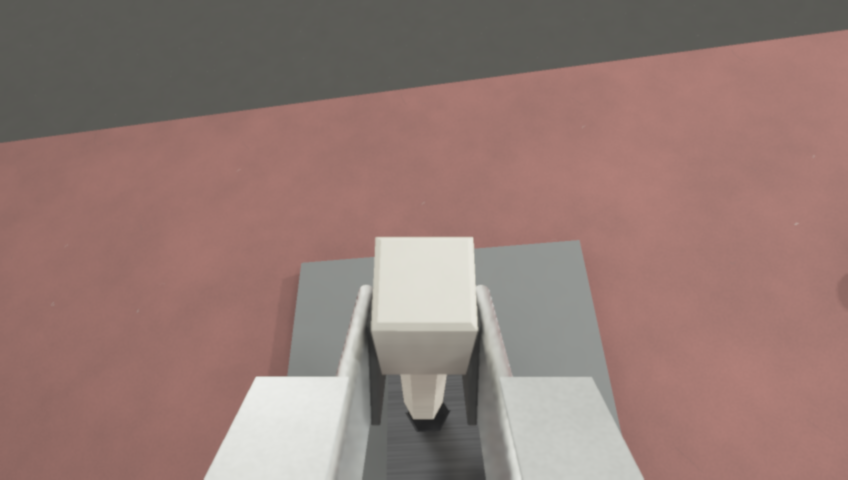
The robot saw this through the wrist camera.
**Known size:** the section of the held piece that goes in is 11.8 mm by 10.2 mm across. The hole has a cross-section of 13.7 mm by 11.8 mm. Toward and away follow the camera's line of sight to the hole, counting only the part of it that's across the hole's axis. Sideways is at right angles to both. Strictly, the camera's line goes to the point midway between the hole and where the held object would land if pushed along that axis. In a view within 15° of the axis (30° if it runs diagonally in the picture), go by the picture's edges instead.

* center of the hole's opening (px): [427, 410]
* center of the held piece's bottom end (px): [423, 402]
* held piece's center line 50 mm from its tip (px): [423, 355]
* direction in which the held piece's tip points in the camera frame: [0.00, 0.47, 0.88]
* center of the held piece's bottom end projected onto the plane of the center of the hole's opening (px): [427, 413]
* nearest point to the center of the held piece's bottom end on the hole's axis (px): [423, 399]
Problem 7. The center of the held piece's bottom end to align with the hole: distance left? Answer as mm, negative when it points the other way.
-0.4
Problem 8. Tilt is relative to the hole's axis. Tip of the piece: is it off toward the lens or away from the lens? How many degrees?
Away from the lens, 8°
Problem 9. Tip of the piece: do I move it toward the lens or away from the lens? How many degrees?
Toward the lens, 8°
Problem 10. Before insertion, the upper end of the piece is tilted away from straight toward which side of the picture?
Right
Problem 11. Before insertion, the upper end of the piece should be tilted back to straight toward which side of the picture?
Left
